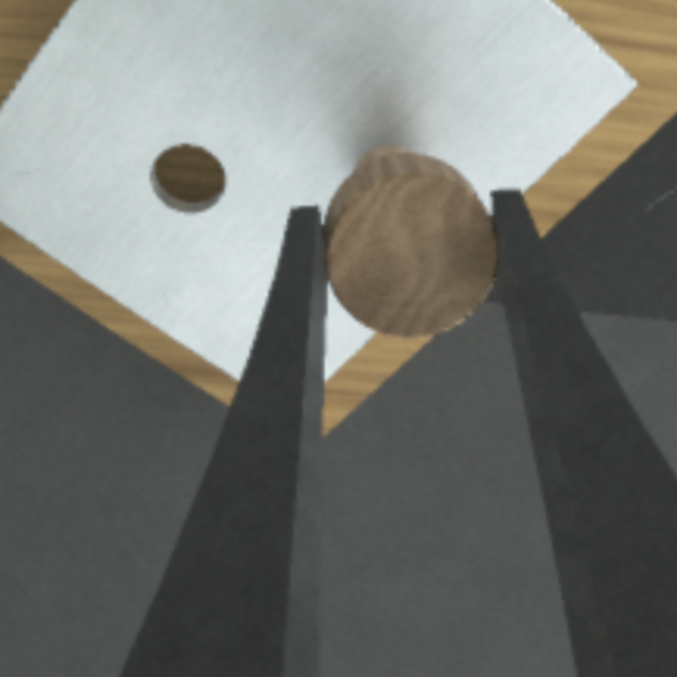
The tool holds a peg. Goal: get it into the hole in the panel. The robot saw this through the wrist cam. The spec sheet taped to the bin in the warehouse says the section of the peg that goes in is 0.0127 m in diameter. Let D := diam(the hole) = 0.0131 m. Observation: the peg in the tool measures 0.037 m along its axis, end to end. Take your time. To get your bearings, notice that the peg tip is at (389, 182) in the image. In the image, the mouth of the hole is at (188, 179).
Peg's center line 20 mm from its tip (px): (400, 219)
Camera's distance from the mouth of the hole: 17.0 cm
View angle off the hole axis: 28.2°
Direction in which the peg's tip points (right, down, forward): [-0.13, -0.36, 0.92]
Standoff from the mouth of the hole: 2.4 mm
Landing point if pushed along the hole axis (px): (389, 176)
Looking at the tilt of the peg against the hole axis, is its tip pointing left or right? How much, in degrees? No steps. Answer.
1.3° left
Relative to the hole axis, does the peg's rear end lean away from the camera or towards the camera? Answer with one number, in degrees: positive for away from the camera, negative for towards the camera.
-11.9
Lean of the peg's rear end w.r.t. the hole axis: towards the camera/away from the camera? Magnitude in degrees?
11.9° towards
